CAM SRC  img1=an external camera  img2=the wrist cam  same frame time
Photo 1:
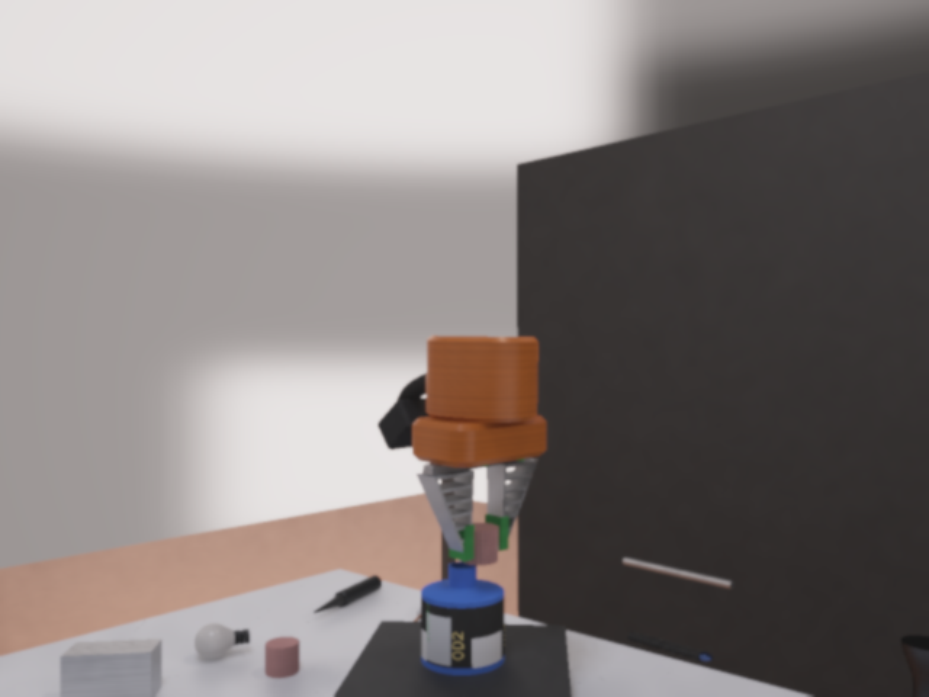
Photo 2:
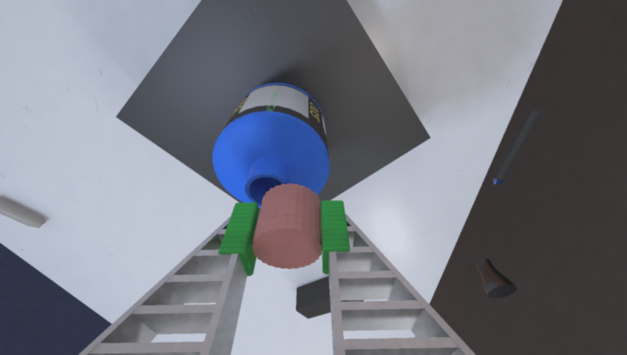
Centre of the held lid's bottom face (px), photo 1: [479, 559]
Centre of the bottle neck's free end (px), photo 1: [462, 564]
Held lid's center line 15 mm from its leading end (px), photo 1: [479, 536]
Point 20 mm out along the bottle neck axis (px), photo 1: [462, 533]
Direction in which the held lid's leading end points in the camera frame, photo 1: [-0.01, 1.00, 0.03]
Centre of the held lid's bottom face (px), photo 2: [291, 205]
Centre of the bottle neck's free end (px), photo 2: [267, 191]
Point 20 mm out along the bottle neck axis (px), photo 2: [259, 229]
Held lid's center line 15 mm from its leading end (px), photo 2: [288, 235]
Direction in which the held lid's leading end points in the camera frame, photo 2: [-0.01, -0.63, 0.78]
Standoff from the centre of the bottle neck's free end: 3 mm
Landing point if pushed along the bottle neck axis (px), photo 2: [291, 201]
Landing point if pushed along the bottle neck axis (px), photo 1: [479, 563]

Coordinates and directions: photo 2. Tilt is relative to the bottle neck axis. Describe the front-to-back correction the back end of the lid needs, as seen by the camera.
Leaning toward the camera

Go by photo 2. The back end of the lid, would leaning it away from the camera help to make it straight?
No

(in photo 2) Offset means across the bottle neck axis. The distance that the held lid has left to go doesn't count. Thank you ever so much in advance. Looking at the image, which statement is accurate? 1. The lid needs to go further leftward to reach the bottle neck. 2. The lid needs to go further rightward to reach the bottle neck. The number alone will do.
1

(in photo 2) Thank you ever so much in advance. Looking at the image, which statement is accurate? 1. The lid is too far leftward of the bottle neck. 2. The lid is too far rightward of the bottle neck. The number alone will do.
2

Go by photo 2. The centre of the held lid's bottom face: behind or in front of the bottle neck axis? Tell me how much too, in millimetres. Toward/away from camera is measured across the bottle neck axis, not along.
4 mm behind

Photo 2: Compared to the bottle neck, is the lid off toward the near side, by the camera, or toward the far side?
Toward the far side, 4 mm.

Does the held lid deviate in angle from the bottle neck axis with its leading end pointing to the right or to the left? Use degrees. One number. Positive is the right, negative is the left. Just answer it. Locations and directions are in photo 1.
-1
